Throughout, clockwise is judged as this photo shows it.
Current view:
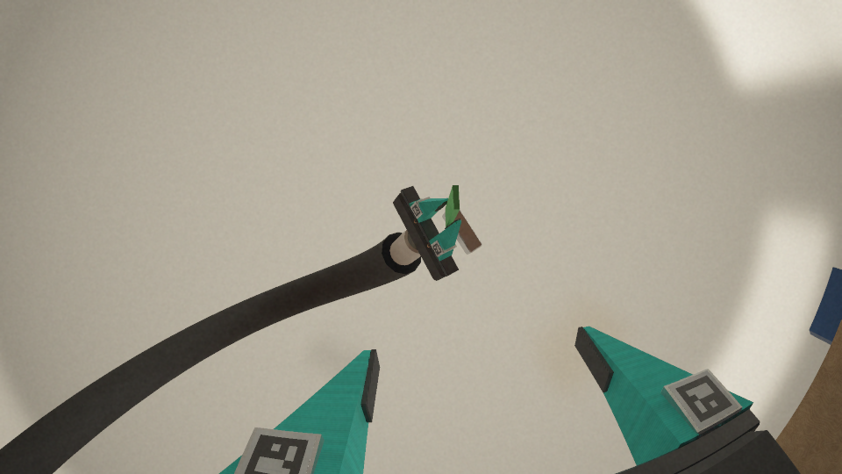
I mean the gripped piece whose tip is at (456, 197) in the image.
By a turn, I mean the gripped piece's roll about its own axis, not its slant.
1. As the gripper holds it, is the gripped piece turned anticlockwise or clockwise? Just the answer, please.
Clockwise
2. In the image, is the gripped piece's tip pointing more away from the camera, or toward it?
Toward
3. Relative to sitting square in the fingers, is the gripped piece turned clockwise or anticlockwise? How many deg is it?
Clockwise, 27°
